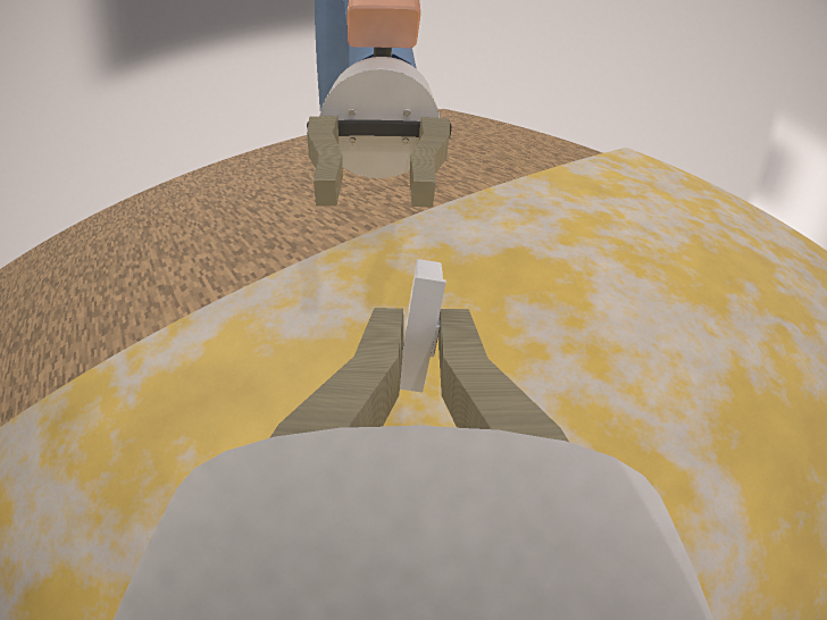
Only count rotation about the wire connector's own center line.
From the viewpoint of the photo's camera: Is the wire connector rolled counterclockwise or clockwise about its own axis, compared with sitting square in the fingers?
Clockwise
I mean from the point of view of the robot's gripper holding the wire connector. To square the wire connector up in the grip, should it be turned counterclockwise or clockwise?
Counterclockwise
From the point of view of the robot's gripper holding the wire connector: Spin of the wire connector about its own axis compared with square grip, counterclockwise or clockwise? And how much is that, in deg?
Clockwise, 8.8°
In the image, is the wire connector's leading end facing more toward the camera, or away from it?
Away
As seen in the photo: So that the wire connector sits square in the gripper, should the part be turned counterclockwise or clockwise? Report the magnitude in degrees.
Counterclockwise, 8.8°
